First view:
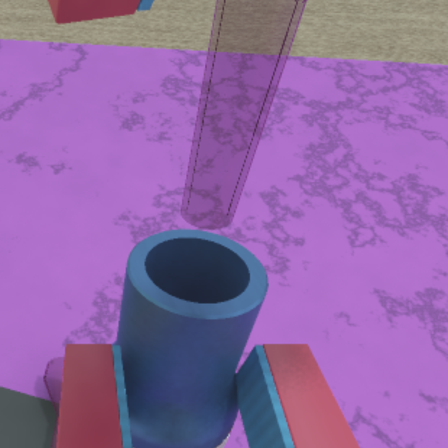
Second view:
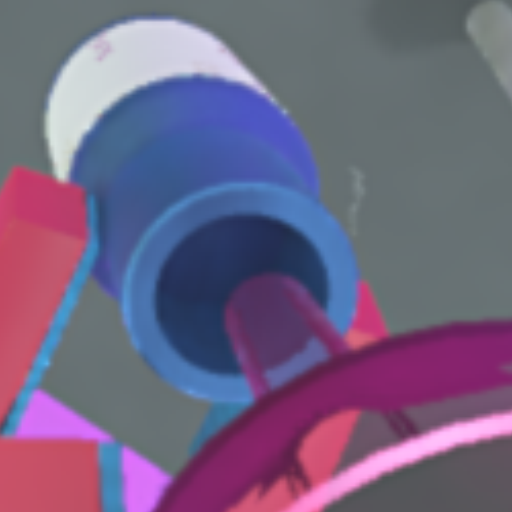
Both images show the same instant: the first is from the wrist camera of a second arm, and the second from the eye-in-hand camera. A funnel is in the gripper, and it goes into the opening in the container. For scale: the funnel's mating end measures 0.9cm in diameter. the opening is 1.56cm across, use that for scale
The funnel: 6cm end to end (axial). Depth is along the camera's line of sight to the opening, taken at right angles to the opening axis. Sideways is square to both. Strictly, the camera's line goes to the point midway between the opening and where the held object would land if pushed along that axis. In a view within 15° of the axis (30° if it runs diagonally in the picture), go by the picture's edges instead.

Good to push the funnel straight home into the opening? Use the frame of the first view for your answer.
Yes. It's lined up and straight, so slide it straight in.
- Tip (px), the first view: [206, 214]
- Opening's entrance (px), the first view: [196, 268]
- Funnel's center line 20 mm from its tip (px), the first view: [242, 69]
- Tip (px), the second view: [268, 315]
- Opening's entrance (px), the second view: [241, 296]
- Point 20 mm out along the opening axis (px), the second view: [288, 386]
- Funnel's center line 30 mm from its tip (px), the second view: [363, 478]
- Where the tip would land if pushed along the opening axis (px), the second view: [249, 280]
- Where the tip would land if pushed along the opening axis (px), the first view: [194, 261]
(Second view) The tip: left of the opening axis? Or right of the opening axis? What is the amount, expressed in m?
Right, 0.0013 m
